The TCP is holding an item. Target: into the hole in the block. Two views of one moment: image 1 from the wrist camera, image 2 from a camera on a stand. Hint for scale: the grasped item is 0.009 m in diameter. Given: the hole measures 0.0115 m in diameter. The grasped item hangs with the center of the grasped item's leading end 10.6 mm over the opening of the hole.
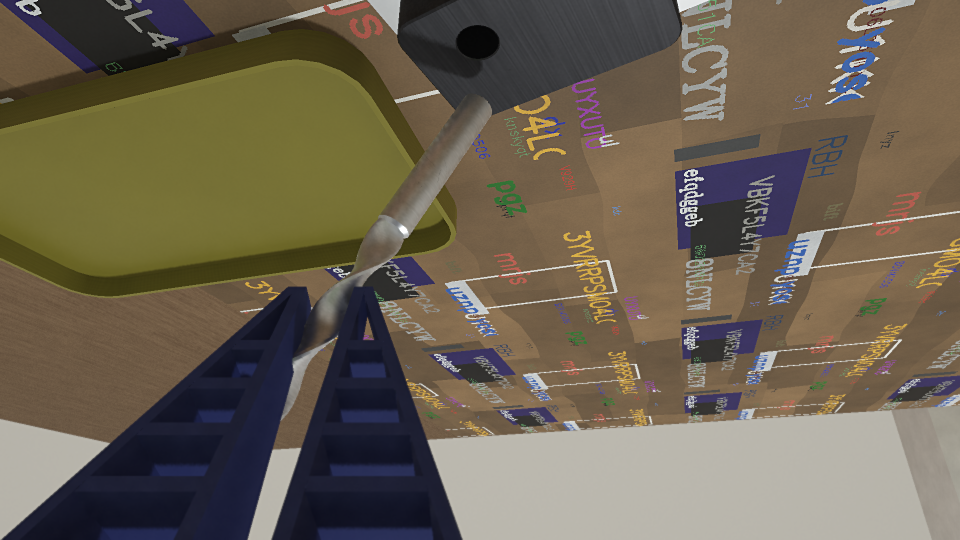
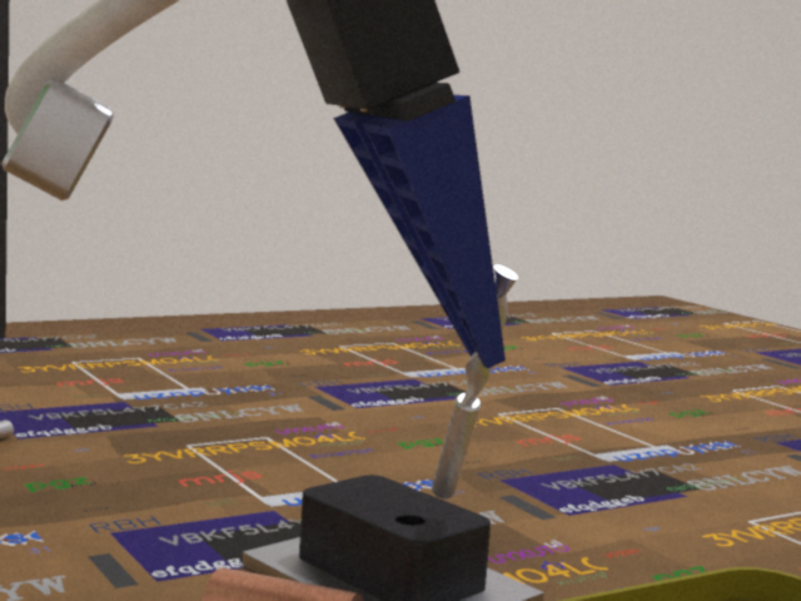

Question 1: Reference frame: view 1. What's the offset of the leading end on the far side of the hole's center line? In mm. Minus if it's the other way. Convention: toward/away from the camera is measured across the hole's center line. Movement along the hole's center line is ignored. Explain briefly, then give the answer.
View 1: leading end at (479, 104), hole at (477, 43)
View 2: leading end at (442, 491), hole at (410, 519)
Let g be the gap along the axis, d the offset away from view 1's camera, and s the offset to the right in view 1
s ≈ 0.5 mm
In view 1 it looks 16.0 mm out along the axis: 0.67 g + 0.74 d = 16.0
In view 2 it looks 11.4 mm across the axis (right is positive): 0.96 d - 0.27 s = 11.4
Solving: g = 10.6 mm, d = 12.0 mm
So: +12.0
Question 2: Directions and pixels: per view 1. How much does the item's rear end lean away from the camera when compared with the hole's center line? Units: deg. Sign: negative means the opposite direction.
+1
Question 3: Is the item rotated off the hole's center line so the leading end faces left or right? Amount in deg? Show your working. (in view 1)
Leading end at (479, 104)
50 mm back along its center line: (383, 240)
If it were straight, that would be at (479, 261)
The difference has a component of 96.4 px left
At about 4.07 px/mm, that's 96.4 / 4.07 = 23.7 mm
Its rear end leans asin(23.7 / 50) = 28° that way, so its leading end points right
So: Right, 28°
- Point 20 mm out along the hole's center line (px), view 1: (477, 99)
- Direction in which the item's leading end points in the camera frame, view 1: [0.47, -0.79, 0.39]
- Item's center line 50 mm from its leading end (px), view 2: (471, 393)
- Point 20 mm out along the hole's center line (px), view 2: (413, 468)
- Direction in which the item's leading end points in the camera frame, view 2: [-0.18, 0.78, 0.60]
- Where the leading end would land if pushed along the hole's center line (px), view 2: (440, 518)
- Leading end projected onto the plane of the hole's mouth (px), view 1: (479, 76)
